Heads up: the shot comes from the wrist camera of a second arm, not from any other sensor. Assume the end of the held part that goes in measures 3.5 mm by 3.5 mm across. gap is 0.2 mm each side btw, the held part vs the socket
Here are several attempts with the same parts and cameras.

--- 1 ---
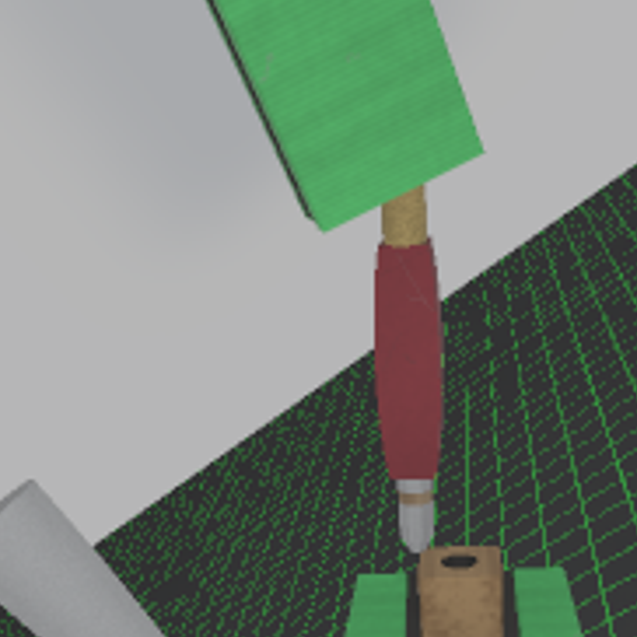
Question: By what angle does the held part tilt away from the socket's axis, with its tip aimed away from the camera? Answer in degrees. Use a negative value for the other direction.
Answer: 2
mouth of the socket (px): (459,561)
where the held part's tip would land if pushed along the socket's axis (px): (418,551)

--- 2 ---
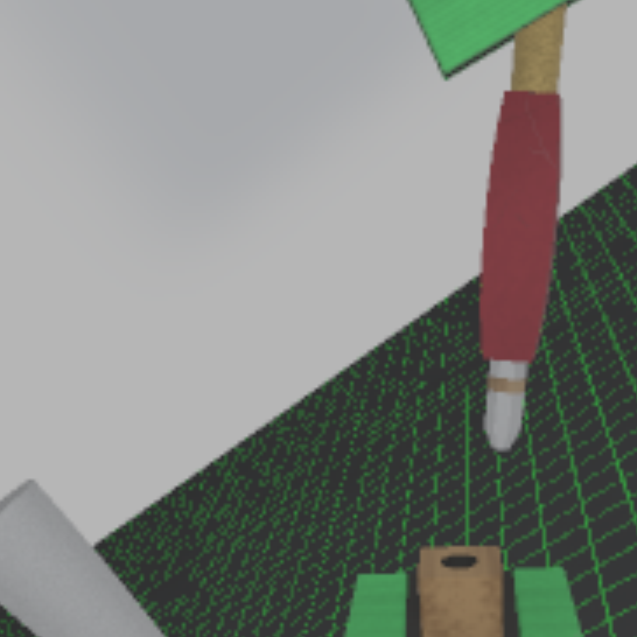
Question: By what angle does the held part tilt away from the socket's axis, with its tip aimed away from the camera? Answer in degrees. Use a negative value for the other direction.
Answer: -3
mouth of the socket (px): (459,561)
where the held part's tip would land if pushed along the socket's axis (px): (502,559)

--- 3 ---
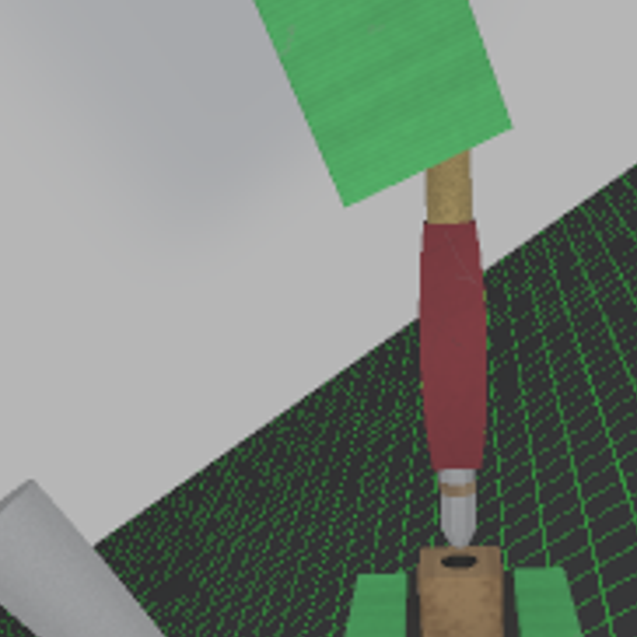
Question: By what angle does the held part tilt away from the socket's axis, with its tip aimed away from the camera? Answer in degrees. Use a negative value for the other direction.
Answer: 0
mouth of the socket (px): (459,561)
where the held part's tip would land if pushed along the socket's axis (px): (459,561)

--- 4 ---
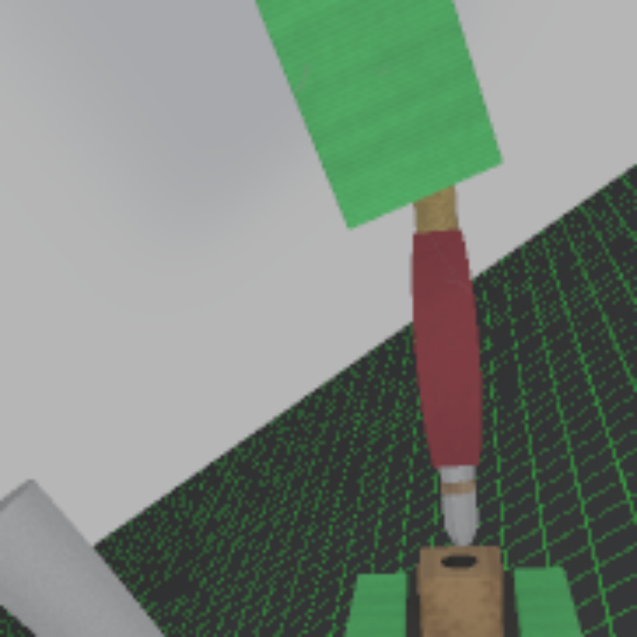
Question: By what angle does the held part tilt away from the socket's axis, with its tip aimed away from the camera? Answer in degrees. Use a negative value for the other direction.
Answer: -7
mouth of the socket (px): (459,561)
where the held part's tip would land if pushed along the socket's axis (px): (463,549)

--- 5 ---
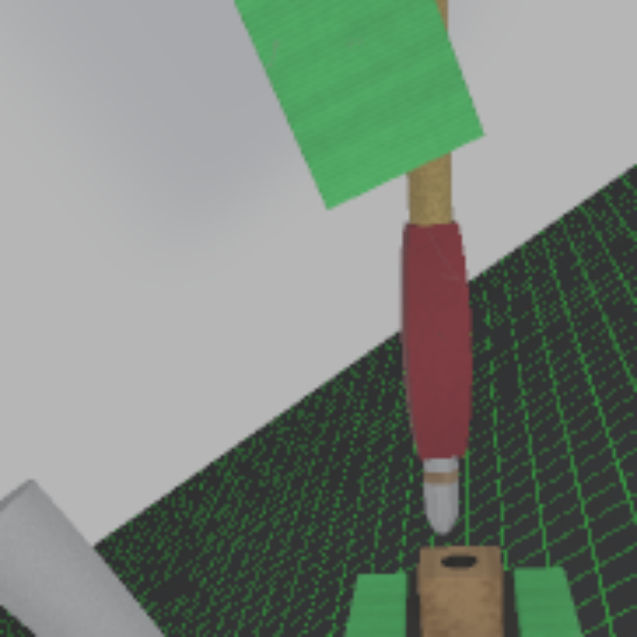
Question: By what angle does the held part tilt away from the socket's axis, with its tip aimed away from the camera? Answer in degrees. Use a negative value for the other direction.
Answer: 0
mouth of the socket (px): (459,561)
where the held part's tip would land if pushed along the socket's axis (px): (443,542)

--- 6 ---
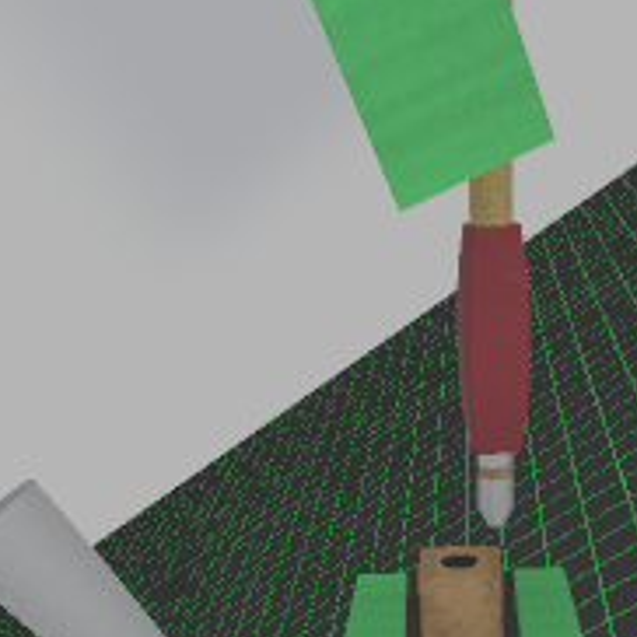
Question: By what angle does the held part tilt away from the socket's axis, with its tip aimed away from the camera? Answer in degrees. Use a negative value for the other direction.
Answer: 0
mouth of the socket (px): (459,561)
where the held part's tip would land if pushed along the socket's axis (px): (495,531)

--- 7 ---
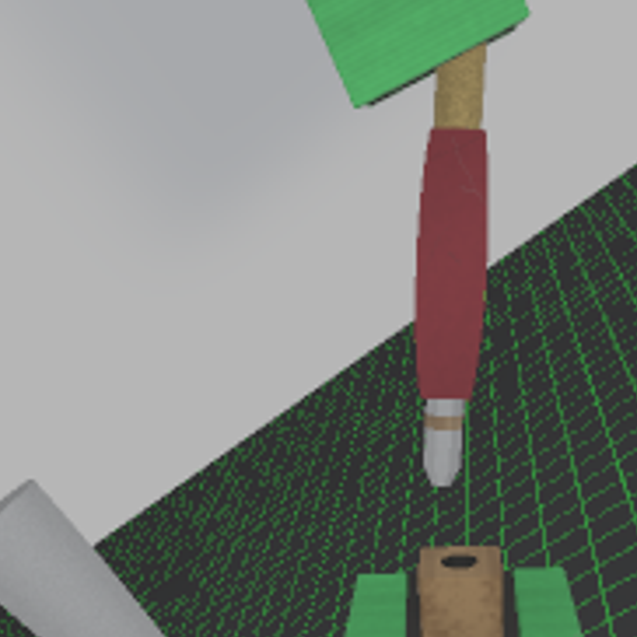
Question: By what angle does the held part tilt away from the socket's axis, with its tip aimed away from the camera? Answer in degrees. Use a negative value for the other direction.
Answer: -3
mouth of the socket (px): (459,561)
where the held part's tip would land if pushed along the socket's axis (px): (444,573)

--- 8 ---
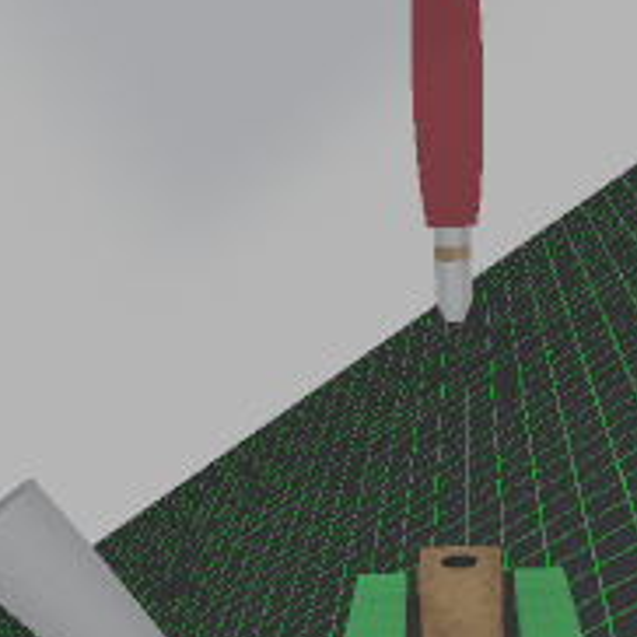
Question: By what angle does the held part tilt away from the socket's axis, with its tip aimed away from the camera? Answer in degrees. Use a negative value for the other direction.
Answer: 0
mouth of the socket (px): (459,561)
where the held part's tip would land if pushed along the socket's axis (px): (461,546)
